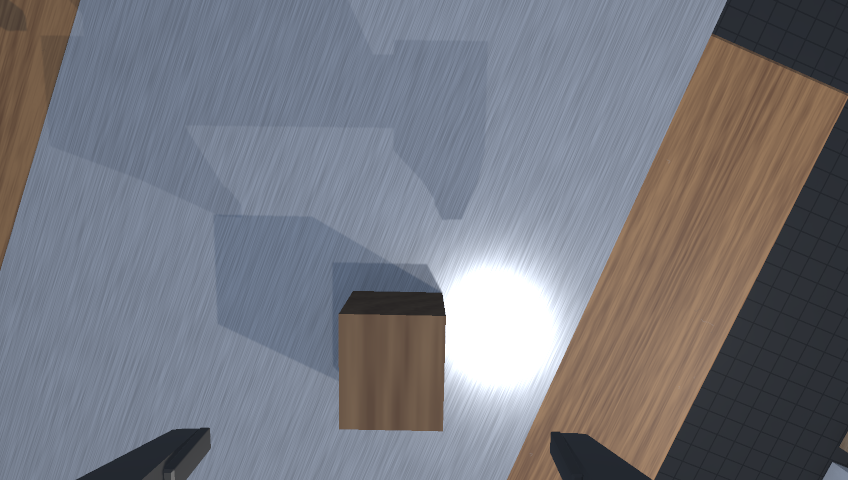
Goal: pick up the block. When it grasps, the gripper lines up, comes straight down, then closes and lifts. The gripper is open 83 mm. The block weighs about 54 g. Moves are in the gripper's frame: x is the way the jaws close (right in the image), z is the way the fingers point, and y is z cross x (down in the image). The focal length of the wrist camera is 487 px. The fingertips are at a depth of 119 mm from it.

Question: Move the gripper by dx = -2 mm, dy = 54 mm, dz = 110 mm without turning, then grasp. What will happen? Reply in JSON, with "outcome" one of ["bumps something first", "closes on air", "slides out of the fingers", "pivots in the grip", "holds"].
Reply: {"outcome": "closes on air"}

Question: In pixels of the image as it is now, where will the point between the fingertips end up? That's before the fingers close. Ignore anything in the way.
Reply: (396, 421)

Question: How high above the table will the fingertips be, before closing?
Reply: 13 mm

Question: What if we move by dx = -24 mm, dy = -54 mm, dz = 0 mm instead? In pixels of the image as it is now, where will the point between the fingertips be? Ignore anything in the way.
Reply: (276, 219)

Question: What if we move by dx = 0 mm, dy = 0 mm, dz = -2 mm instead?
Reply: (379, 444)

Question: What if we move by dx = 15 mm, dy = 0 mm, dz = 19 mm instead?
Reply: (440, 403)

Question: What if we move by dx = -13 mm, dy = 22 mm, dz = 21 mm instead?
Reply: (341, 471)

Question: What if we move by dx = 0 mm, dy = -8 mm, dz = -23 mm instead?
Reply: (370, 464)

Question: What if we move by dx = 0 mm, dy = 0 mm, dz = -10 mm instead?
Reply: (376, 463)
